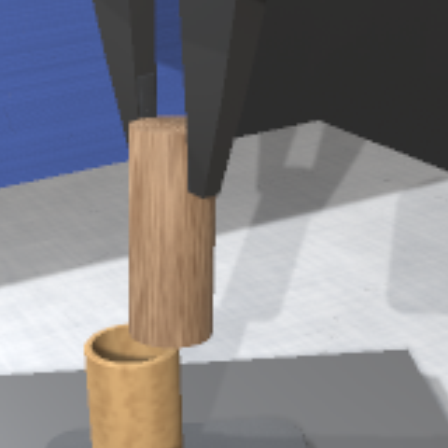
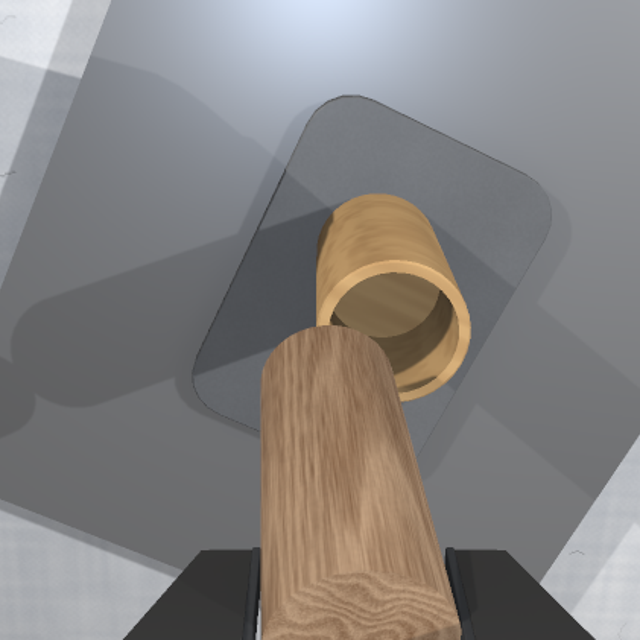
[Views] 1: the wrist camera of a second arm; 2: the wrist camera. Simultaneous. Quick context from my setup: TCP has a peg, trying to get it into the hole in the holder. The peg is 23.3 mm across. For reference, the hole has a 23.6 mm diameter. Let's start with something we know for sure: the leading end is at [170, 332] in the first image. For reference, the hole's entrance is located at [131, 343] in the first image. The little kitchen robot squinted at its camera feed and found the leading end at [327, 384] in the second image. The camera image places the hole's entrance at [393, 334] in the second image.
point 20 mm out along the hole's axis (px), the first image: [127, 281]
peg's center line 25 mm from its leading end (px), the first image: [171, 247]
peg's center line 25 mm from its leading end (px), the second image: [338, 471]
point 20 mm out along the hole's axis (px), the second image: [403, 383]
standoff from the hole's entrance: 6.9 mm
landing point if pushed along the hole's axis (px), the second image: [326, 367]
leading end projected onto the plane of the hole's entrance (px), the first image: [171, 354]

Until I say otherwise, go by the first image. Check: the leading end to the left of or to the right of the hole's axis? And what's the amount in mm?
11.4 mm right

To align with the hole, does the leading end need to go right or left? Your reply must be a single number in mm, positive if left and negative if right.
11.4

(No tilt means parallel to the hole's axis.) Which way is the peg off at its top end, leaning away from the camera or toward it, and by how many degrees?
Away from the camera, 5.3°

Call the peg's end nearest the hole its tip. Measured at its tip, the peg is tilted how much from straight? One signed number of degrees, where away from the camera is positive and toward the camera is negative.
-5.3°

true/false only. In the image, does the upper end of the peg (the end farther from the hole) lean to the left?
false

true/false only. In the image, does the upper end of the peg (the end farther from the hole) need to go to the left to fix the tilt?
true

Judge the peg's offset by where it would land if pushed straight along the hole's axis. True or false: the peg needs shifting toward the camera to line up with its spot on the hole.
False

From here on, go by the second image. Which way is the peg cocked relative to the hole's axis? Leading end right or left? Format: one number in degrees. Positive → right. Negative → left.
-2.7

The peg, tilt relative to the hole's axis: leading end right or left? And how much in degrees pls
2.7° left
